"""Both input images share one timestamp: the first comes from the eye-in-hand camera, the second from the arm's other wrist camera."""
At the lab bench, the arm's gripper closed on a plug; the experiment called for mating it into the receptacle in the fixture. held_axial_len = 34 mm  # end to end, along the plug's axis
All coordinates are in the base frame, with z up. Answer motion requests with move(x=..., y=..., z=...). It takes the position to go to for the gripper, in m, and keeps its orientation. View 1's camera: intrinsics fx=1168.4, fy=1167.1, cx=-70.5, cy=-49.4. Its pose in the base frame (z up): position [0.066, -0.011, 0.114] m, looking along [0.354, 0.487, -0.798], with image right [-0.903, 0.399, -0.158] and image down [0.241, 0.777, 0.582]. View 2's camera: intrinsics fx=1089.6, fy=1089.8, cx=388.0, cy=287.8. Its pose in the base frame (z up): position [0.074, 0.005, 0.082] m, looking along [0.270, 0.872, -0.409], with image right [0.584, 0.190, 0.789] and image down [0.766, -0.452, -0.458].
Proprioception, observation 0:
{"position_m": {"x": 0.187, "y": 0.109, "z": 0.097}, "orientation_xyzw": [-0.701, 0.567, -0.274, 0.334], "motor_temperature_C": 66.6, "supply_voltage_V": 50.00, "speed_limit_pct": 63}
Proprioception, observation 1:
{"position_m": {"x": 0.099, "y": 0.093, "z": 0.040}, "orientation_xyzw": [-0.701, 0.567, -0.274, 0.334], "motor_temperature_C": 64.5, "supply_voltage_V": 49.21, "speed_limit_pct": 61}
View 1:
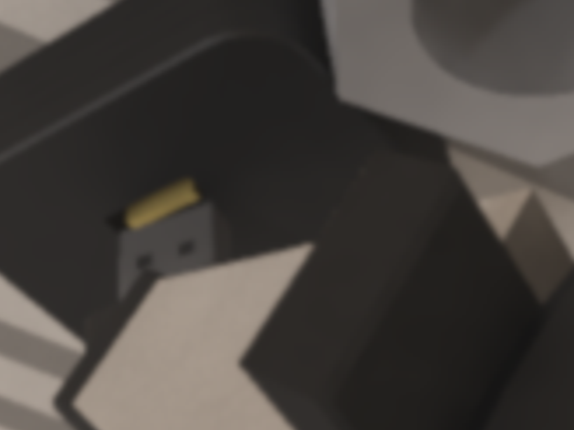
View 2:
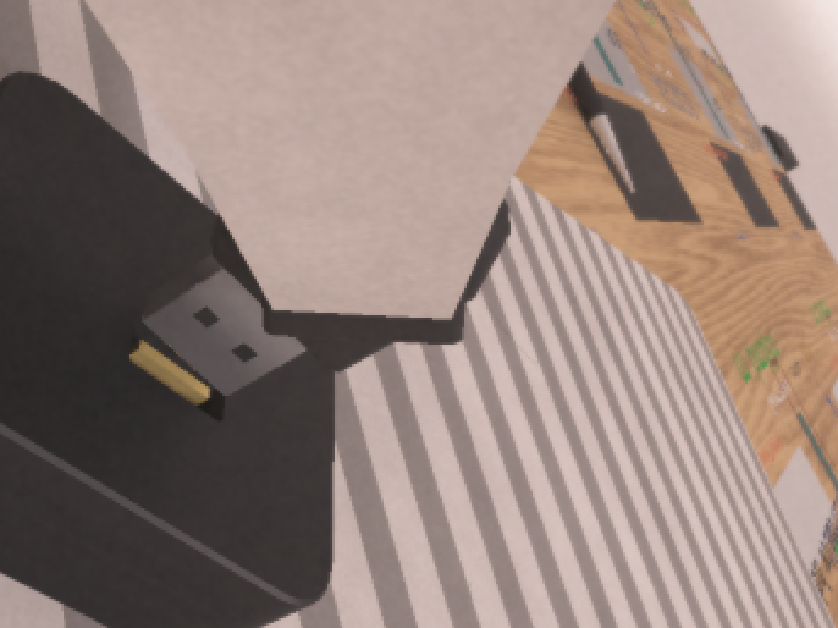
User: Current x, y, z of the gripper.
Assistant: {"x": 0.099, "y": 0.093, "z": 0.040}
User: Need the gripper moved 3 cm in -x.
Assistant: move(x=0.069, y=0.093, z=0.040)
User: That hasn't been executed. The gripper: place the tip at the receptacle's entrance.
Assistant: move(x=0.101, y=0.092, z=0.038)
